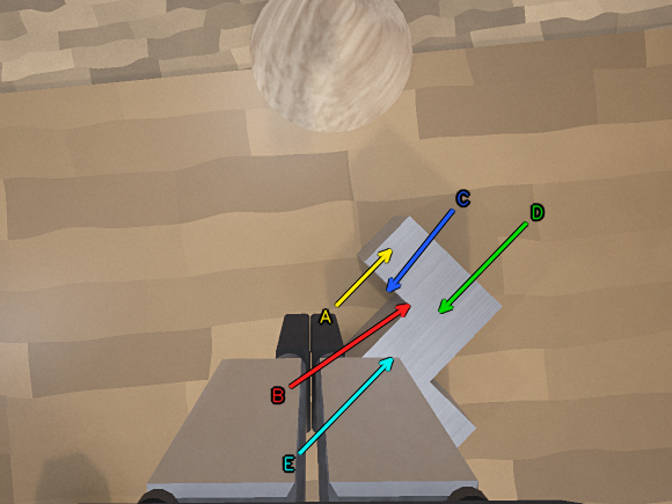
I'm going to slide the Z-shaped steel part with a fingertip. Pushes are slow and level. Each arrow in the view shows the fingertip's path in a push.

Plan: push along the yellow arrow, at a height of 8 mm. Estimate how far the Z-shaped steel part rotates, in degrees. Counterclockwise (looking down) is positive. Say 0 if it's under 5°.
-25
